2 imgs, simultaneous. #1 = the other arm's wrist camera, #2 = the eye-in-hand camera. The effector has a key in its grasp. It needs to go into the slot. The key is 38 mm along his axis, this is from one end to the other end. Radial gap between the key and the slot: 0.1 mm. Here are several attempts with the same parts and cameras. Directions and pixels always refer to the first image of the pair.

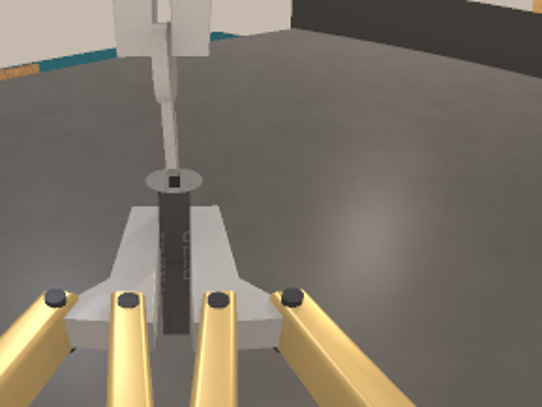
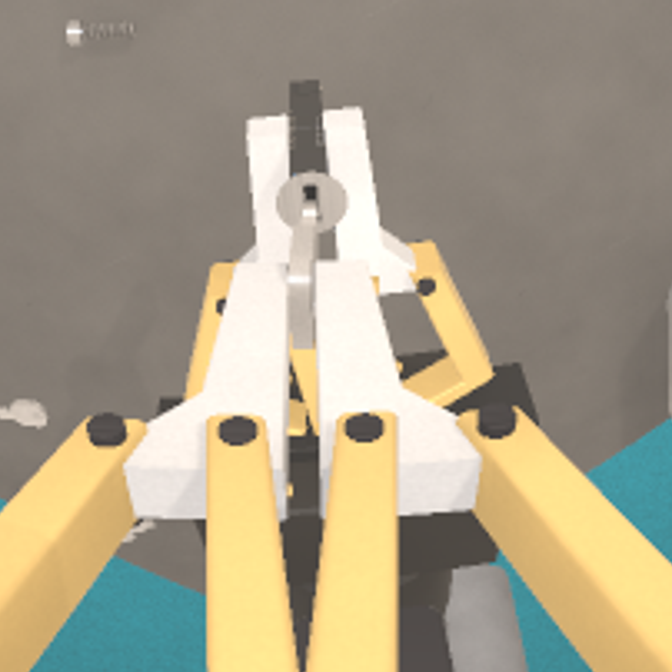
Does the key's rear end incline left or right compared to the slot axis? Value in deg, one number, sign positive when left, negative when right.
4
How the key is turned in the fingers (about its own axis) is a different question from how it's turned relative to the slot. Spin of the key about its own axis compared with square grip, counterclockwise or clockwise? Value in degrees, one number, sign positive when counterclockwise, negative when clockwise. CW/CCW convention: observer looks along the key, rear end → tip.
0
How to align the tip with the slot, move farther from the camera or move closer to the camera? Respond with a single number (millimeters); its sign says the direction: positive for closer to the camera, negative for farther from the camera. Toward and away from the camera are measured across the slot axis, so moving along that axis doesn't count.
0
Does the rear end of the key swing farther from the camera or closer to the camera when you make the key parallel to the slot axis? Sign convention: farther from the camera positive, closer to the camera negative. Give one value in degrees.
-5
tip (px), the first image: (174, 174)
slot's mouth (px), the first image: (174, 179)

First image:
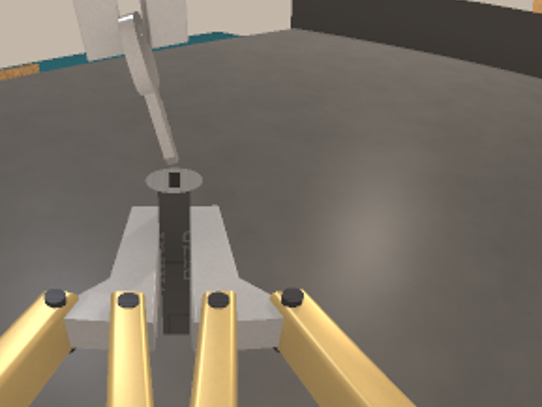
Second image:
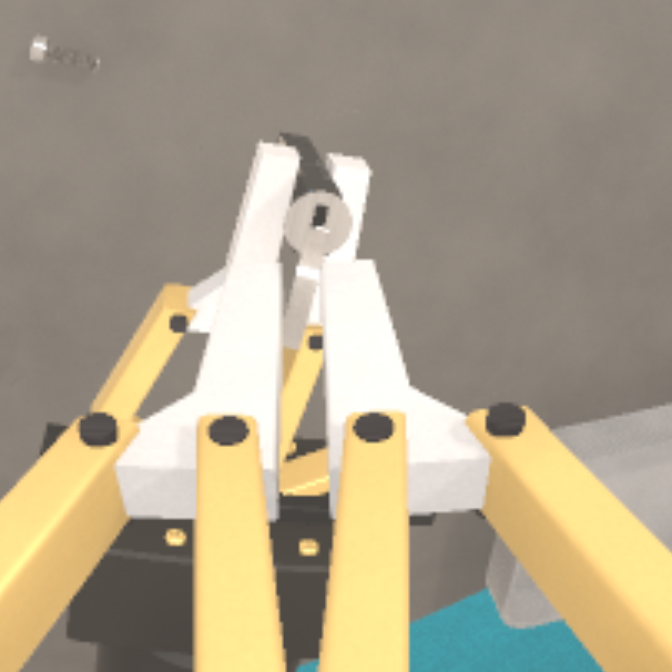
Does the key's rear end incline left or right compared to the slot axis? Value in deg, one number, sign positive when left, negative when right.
15
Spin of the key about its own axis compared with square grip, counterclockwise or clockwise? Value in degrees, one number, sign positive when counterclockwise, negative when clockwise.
-15
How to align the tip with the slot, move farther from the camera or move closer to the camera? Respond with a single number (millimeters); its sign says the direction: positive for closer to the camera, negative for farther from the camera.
0
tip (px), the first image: (173, 161)
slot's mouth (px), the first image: (174, 179)

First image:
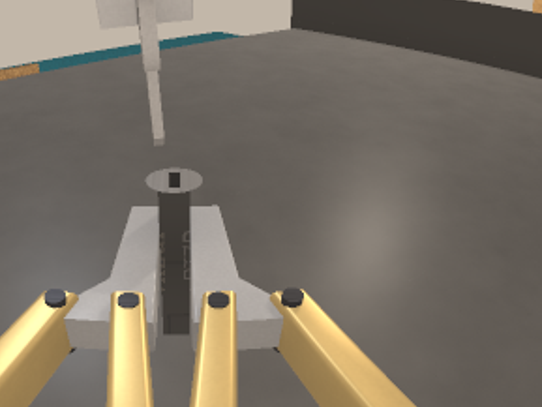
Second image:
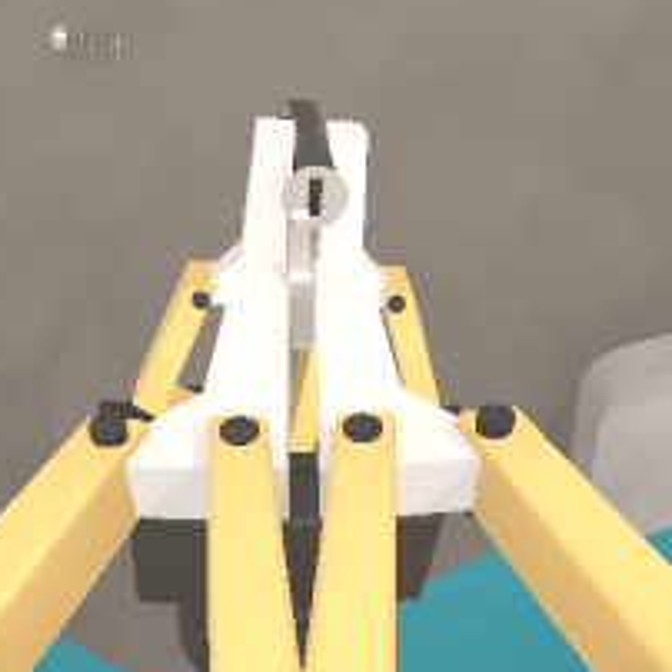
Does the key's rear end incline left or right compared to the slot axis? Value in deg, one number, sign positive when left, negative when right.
4
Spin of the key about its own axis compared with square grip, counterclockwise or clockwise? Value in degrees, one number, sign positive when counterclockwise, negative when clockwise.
1
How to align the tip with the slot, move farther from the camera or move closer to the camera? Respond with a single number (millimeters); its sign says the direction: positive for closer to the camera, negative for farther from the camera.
1
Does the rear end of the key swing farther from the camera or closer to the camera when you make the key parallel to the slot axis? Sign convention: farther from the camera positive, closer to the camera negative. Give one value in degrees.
2
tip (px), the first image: (159, 143)
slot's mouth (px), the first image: (174, 179)

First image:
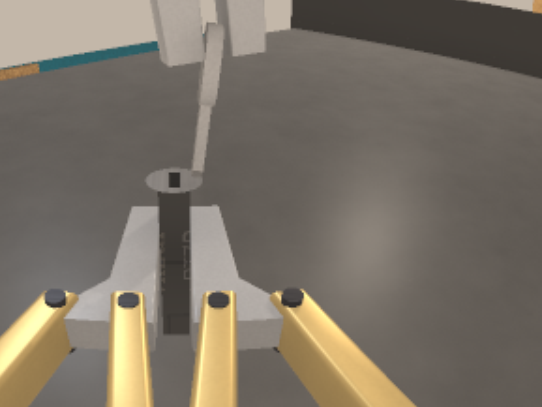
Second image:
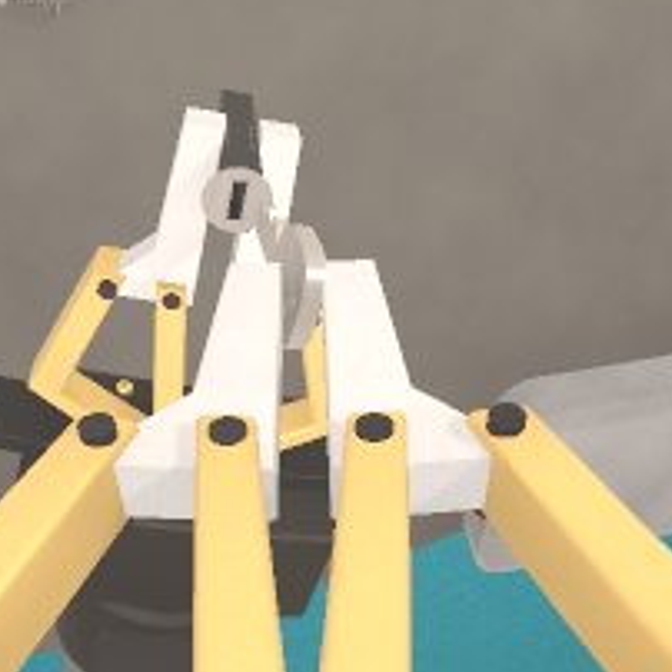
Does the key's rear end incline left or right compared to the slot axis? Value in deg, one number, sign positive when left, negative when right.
-7
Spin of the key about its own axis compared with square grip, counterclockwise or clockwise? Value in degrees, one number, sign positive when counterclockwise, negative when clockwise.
-16
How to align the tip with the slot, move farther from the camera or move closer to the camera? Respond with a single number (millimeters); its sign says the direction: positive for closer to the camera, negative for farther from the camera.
0
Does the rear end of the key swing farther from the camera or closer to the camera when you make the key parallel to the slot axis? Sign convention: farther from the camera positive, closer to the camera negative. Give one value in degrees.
-1
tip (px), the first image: (196, 175)
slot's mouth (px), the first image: (174, 179)

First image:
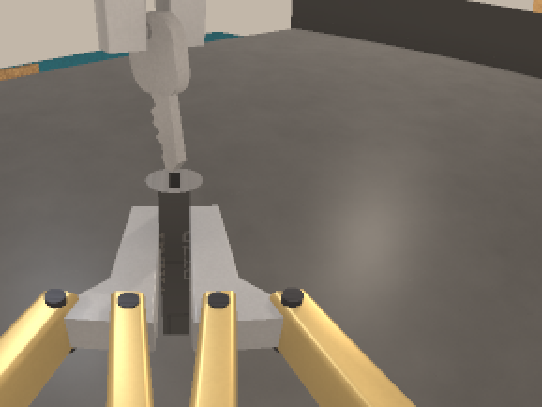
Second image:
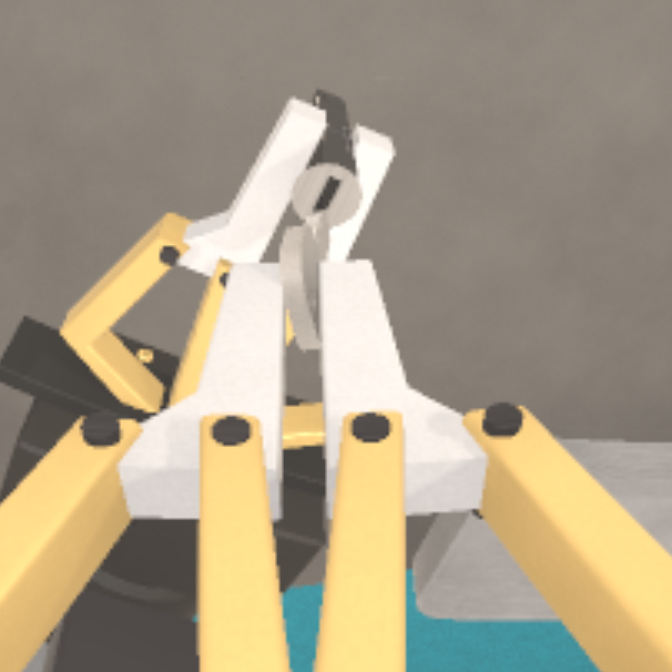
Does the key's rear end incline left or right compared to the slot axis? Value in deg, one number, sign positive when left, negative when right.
7
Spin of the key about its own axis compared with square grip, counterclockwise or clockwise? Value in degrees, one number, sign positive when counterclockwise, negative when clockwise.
12
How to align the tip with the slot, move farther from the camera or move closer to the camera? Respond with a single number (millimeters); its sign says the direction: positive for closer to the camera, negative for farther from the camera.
-3
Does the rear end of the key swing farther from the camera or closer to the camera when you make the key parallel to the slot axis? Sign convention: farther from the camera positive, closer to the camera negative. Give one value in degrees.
0
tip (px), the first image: (173, 168)
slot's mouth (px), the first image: (174, 179)

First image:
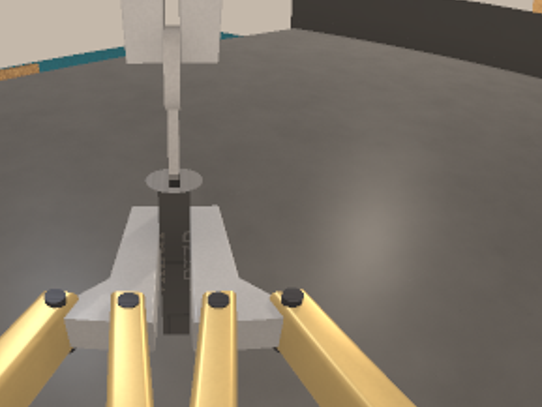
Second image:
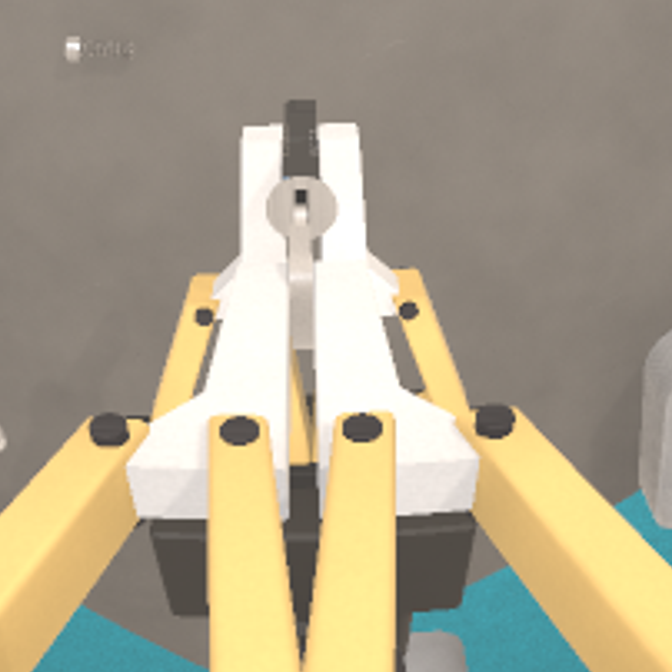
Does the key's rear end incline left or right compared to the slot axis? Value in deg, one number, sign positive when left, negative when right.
0
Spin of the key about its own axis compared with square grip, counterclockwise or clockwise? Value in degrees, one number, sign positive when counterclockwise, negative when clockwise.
0
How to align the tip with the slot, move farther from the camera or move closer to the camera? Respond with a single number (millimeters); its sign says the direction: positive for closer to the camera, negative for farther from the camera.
0
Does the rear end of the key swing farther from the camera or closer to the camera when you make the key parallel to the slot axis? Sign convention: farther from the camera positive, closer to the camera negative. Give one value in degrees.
0
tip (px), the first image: (174, 177)
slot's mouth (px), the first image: (174, 179)
